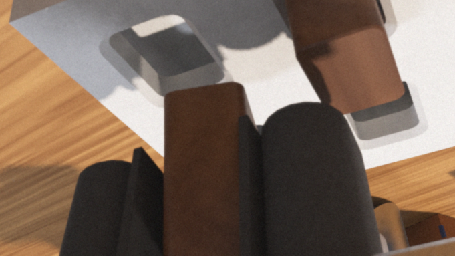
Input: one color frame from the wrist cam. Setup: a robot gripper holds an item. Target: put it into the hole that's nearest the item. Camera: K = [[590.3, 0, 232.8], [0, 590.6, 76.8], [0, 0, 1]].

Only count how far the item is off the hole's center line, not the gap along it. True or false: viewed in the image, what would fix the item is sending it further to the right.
False
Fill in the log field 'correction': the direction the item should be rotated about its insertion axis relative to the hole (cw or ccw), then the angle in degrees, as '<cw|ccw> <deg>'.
ccw 12
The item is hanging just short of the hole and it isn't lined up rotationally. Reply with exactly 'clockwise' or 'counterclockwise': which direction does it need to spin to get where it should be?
counterclockwise
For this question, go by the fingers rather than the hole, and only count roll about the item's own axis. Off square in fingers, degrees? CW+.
+12°
